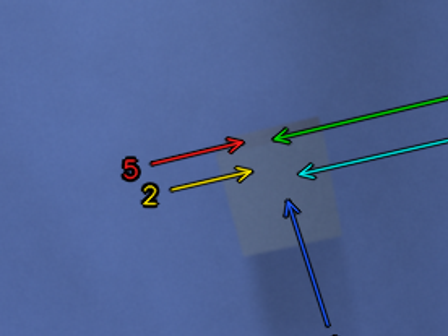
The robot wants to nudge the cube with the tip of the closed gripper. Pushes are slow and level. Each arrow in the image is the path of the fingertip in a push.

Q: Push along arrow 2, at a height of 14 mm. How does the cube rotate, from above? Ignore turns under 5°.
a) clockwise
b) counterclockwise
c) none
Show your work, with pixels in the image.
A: The push goes from [171, 189] to [250, 171].
In the image, it goes mostly right.
The center of mass is at [281, 184].
The push's line passes above the center of mass.
Pushing right, above the center of mass, turns it clockwise.
Answer: a
